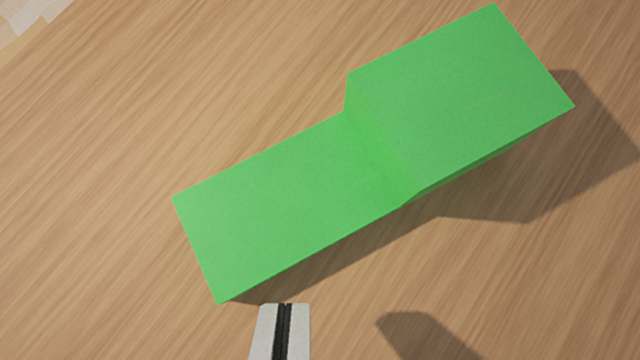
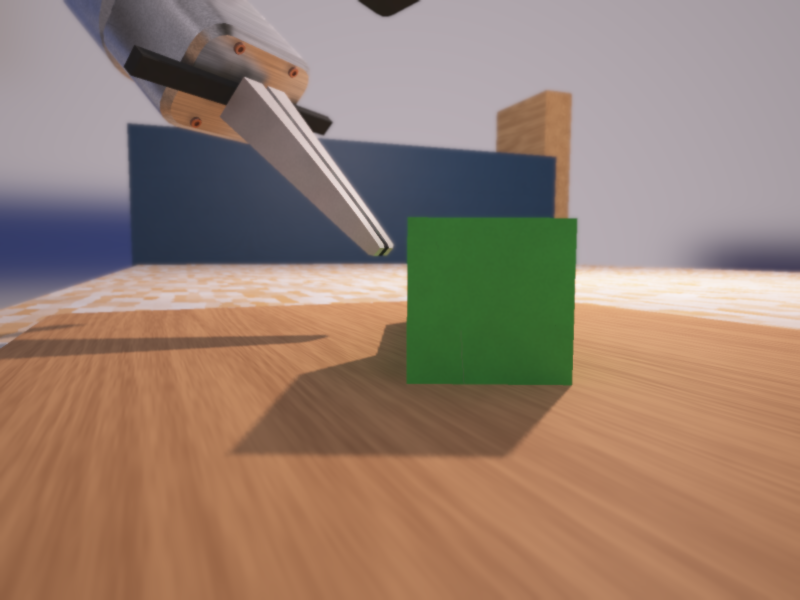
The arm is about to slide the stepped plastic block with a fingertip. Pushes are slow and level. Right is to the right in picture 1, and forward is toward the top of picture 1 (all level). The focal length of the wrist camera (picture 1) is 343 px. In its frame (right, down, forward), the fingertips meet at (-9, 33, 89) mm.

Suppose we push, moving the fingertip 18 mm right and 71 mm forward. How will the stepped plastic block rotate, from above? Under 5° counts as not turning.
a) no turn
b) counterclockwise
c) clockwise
c

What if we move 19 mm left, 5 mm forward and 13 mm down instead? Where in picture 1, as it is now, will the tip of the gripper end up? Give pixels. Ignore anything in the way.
(226, 286)
